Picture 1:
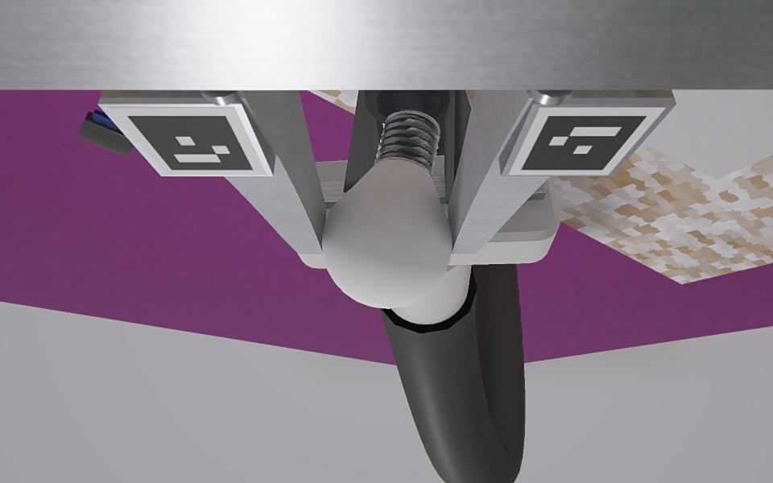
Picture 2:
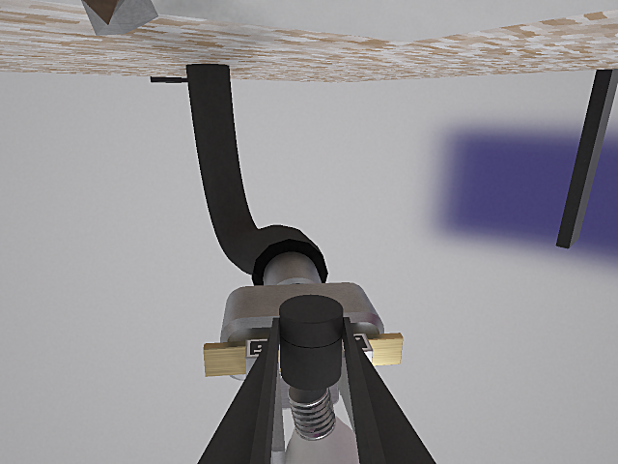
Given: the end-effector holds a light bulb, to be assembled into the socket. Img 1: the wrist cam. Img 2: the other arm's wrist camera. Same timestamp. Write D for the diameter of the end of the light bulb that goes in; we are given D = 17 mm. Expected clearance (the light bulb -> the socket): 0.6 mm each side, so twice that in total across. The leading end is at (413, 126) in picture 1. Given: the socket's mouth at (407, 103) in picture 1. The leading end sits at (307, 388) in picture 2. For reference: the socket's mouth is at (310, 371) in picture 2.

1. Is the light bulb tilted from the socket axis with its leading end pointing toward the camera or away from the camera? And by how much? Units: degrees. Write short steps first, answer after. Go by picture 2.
Leading end at (307, 388)
30 mm back along its center line: (321, 448)
If it were straight, that would be at (307, 451)
The difference has a component of 2.4 px away from the camera
At about 1.97 px/mm, that's 2.4 / 1.97 = 1.2 mm
Its back end leans asin(1.2 / 30) = 2° that way, so its leading end points toward the camera
Answer: toward, 2°

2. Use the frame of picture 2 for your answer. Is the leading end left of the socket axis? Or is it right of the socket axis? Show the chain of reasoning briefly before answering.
Leading end at (307, 388), socket at (310, 371)
Gap along the axis ≈ 4.8 mm
Pushed straight in, it lands at (307, 378)
Its miss has a component of 3.0 px left
Scale that way ≈ 2.53 px/mm
Offset = 3.0 / 2.53 = 1.2 mm
Answer: left

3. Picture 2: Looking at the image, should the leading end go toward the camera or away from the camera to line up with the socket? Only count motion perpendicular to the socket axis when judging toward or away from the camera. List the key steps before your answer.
Leading end at (307, 388), socket at (310, 371)
Gap along the axis ≈ 4.8 mm
Pushed straight in, it lands at (307, 378)
Its miss has a component of 6.9 px toward the camera
Scale that way ≈ 1.58 px/mm
Offset = 6.9 / 1.58 = 4.4 mm
Answer: away

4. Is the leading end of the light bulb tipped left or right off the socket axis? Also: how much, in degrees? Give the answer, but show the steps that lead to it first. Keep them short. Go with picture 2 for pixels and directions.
Leading end at (307, 388)
30 mm back along its center line: (321, 448)
If it were straight, that would be at (307, 451)
The difference has a component of 14.0 px right
At about 2.41 px/mm, that's 14.0 / 2.41 = 5.8 mm
Its back end leans asin(5.8 / 30) = 11° that way, so its leading end points left
Answer: left, 11°

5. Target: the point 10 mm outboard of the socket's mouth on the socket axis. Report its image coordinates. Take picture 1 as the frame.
(407, 133)

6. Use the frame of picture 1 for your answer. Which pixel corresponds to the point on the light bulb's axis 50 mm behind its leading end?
(376, 288)

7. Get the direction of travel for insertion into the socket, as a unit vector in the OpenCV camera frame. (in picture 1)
[0.01, -0.94, 0.35]

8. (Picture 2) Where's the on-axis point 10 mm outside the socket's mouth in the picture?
(310, 392)

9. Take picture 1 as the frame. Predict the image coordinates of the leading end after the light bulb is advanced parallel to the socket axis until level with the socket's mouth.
(412, 113)
